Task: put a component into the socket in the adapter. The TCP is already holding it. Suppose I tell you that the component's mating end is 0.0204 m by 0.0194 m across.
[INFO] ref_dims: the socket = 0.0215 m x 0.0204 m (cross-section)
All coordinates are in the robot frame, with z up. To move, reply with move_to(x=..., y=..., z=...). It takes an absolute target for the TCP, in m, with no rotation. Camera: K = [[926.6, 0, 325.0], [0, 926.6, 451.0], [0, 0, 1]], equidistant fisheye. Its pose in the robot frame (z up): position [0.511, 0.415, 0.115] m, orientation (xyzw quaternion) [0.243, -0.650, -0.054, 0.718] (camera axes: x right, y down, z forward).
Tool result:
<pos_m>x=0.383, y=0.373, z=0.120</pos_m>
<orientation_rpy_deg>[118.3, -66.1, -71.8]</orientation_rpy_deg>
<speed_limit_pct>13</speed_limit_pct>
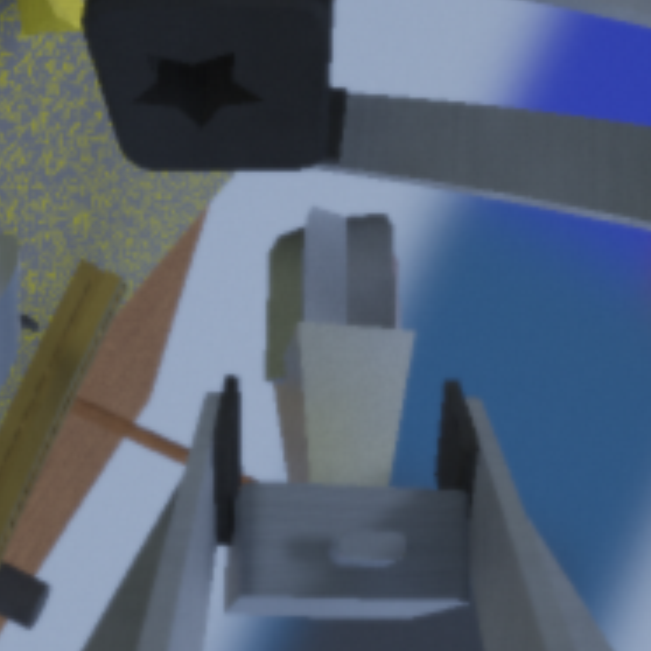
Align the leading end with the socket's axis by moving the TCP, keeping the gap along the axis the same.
move_to(x=0.388, y=0.382, z=0.098)
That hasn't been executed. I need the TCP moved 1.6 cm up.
move_to(x=0.383, y=0.373, z=0.136)
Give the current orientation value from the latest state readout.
[118.3, -66.1, -71.8]
